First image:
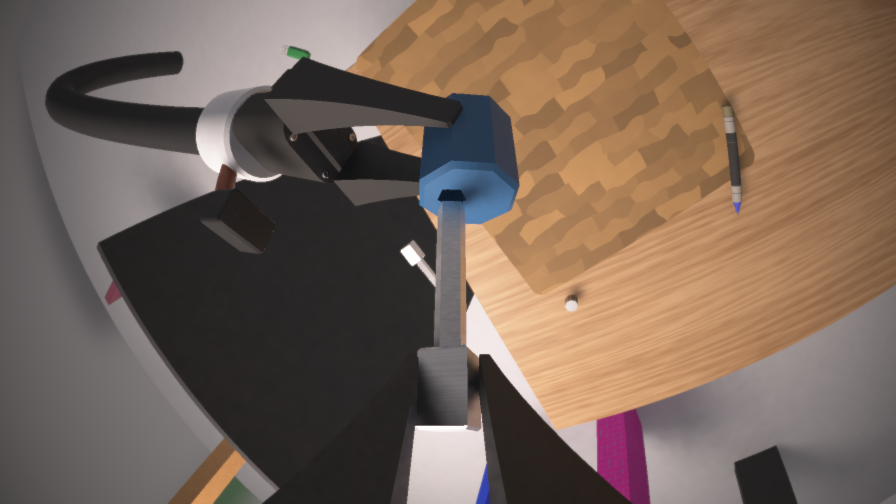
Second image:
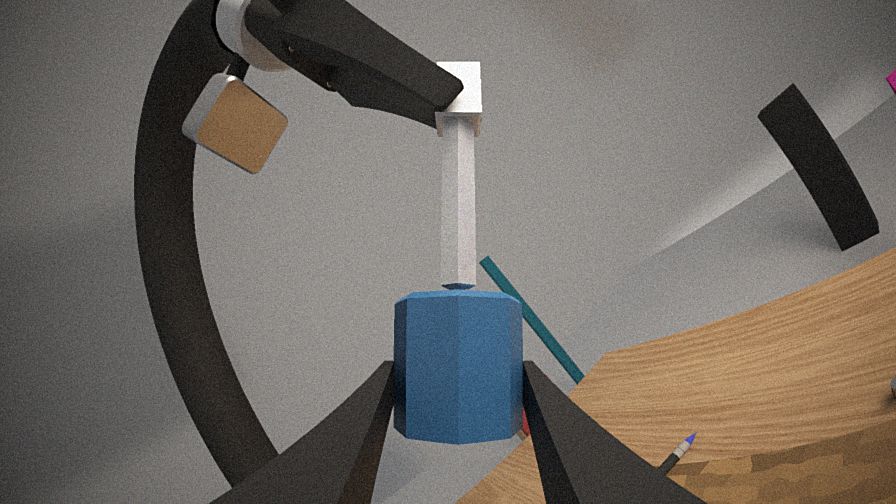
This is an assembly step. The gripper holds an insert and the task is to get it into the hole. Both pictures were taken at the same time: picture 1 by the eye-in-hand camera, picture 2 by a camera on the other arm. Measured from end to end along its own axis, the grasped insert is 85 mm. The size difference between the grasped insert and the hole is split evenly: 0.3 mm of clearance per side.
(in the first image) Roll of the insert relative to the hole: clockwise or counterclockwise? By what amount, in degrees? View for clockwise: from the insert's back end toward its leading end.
0 degrees
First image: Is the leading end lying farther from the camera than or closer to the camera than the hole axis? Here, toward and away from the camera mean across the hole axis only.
Farther
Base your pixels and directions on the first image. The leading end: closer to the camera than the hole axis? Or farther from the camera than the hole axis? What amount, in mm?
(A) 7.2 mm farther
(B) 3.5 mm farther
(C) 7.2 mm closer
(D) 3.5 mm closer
B
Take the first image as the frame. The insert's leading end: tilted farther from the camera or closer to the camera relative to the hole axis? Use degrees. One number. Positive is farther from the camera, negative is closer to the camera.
0
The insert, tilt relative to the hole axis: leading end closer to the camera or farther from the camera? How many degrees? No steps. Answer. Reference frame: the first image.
0 degrees
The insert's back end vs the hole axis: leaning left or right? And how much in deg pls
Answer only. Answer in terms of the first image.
0 degrees
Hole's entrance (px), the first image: (451, 197)
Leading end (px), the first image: (451, 207)
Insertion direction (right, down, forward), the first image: [0.00, -0.86, 0.50]
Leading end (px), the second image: (458, 287)
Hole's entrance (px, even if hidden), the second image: (447, 295)
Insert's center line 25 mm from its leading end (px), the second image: (458, 212)
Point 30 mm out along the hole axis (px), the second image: (448, 206)
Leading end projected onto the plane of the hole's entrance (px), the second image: (458, 295)
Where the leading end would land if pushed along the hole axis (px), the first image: (451, 202)
